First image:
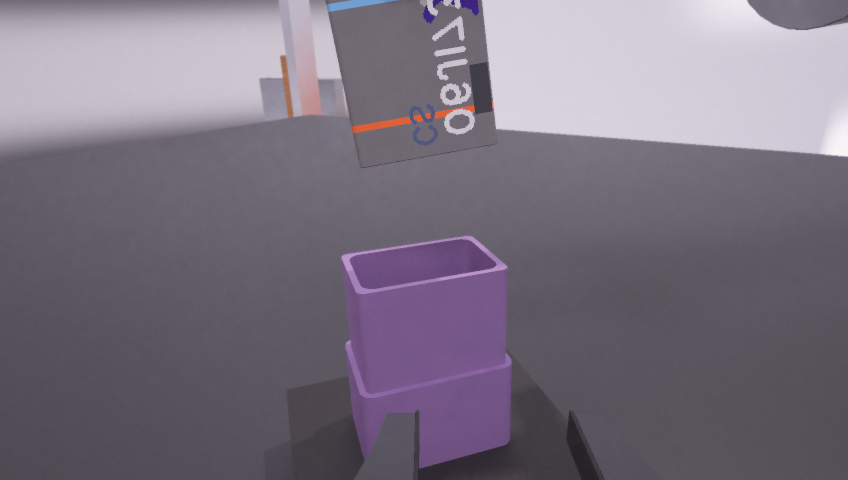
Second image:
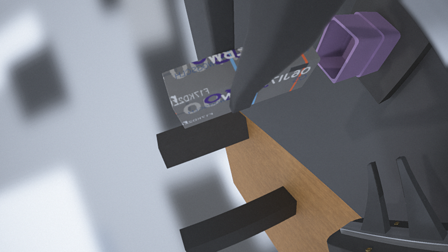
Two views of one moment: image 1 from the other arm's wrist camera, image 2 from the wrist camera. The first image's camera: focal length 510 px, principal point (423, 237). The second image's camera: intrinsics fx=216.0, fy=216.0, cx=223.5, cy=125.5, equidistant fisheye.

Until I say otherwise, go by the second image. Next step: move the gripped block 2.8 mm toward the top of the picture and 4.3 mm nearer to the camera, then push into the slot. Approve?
Not yet. That move goes the wrong way. Swing the gripped block's tail end 6.4° nearer to the camera, pivoting on its leading end. Turn it 11.4° anticlockwise, as seen from its tail end. Shift the gripped block 2.8 mm toward the top of the picture and 4.3 mm further from the camera. Then slide it straight in.
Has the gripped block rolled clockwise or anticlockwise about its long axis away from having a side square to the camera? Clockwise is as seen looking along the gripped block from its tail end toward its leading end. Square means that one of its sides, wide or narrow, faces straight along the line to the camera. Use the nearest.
Anticlockwise
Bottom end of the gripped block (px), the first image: (425, 149)
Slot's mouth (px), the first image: (421, 261)
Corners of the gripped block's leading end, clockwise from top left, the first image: (361, 154), (481, 132), (498, 143), (359, 168)
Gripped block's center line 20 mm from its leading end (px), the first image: (414, 78)
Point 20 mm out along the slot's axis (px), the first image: (418, 202)
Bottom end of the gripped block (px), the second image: (302, 61)
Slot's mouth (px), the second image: (333, 50)
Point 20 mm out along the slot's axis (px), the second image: (315, 54)
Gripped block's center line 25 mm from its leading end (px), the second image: (270, 70)
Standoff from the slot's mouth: 37.1 mm
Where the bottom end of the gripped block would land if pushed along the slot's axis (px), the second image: (338, 53)
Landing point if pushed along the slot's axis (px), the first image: (430, 266)
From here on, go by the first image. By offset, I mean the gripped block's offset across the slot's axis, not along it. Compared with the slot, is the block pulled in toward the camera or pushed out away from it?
Pulled in
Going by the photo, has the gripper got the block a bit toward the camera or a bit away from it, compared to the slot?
A bit toward the camera, 4.2 mm.
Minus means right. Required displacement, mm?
2.9 mm
